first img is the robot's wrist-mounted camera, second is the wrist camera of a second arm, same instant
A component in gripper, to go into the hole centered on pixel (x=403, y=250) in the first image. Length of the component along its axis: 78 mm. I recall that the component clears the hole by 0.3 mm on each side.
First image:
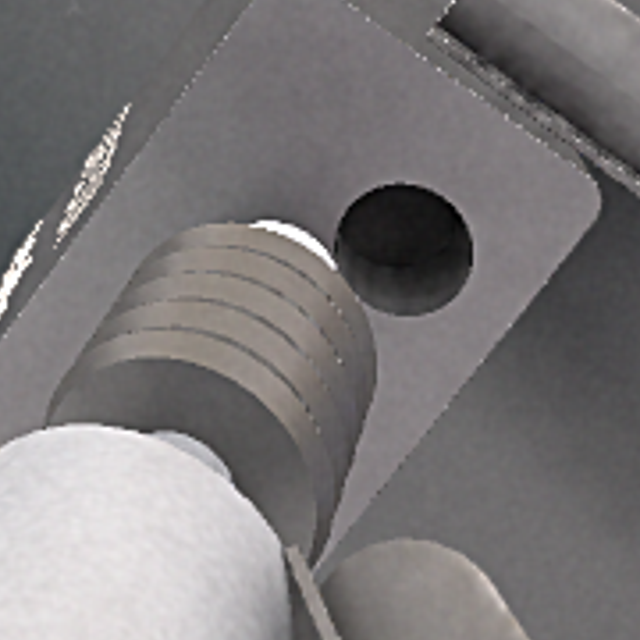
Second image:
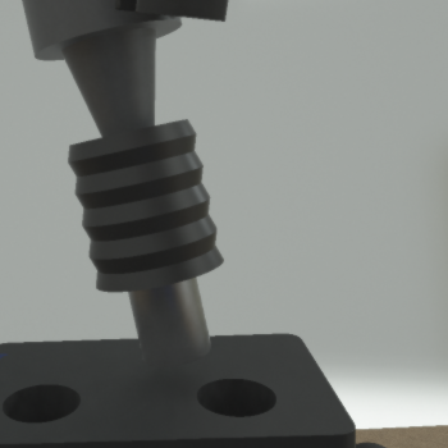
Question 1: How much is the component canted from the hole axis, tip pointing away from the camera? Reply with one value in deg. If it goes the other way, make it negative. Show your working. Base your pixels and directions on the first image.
Tip at (277,282)
50 mm back along its center line: (114,616)
If it were straight, that would be at (273,569)
The difference has a component of 55.8 px away from the camera
At about 16.97 px/mm, that's 55.8 / 16.97 = 3.3 mm
Its rear end leans asin(3.3 / 50) = 4° that way, so its tip points towards the camera
Final answer: -4
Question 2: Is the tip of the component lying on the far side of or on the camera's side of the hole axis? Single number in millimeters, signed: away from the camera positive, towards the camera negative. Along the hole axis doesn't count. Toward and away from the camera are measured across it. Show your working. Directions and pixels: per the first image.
The first image: tip at (277,282), hole at (403,250)
The second image: tip at (177,354), hole at (236,396)
Let g be the gap along the axis, d the offset away from the first image's camera, and s the offset to the right in the first image
s ≈ -10.7 mm
In the first image it looks 1.1 mm out along the axis: 0.3 g + 0.95 d + 0.1 s = 1.1
In the second image it looks 5.9 mm out along the axis: 0.89 g - 0.35 d - 0.3 s = 5.9
Solving: g = 3.5 mm, d = 1.2 mm
Final answer: 1.2
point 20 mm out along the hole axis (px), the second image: (233,262)
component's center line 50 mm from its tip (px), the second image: (107,37)
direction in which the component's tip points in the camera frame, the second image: [0.22, 0.98, 0.03]
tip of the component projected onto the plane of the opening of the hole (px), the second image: (178,375)
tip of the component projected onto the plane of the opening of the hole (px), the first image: (277,268)
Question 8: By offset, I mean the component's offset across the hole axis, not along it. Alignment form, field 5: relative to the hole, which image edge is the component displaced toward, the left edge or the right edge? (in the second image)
Left edge
